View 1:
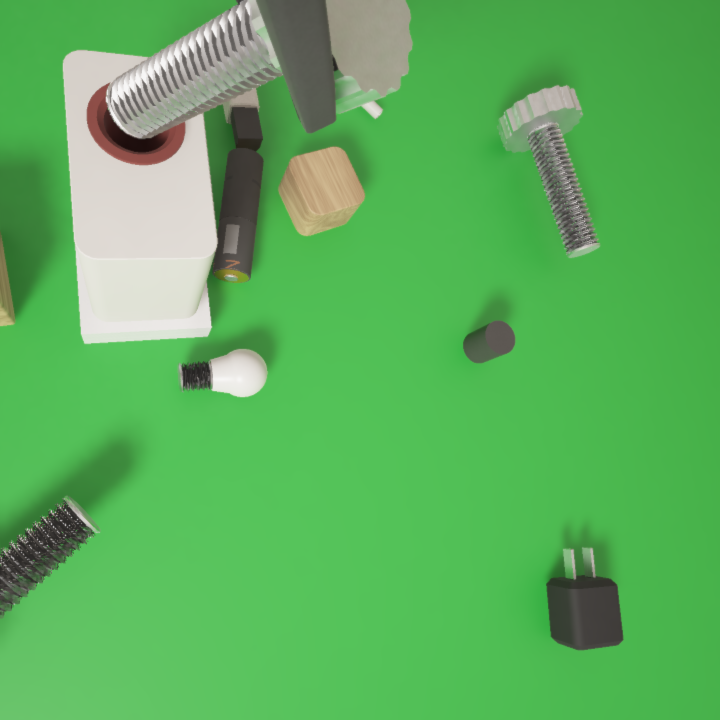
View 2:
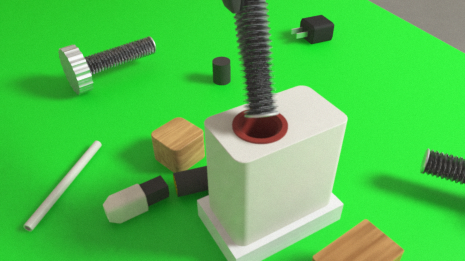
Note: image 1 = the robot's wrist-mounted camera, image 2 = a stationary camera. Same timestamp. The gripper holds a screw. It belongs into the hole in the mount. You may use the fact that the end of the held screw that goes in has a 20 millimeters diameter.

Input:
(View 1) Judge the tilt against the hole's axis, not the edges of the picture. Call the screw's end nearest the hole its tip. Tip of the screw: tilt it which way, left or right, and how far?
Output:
32° to the right
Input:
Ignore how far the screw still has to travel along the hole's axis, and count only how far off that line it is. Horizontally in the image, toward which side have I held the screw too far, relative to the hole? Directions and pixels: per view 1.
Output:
The left.
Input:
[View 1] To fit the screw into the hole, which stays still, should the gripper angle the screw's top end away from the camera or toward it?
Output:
Angle the top end 10 degrees away from the camera.
